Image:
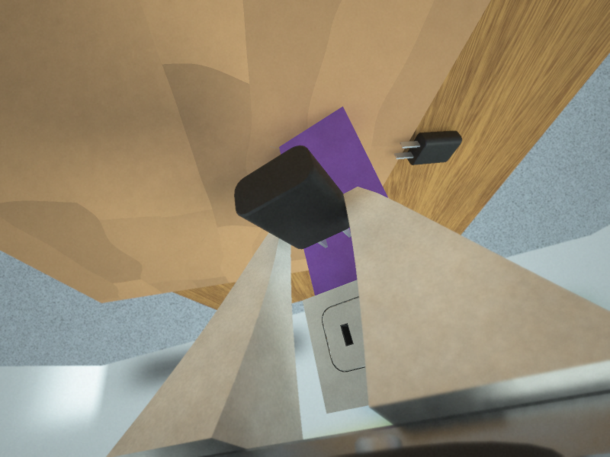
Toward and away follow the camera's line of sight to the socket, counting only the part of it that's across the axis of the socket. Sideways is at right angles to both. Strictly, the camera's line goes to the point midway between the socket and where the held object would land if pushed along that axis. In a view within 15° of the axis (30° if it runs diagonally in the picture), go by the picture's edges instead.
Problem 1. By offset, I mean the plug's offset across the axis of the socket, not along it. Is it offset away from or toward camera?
Away

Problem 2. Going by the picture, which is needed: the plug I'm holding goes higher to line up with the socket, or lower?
lower
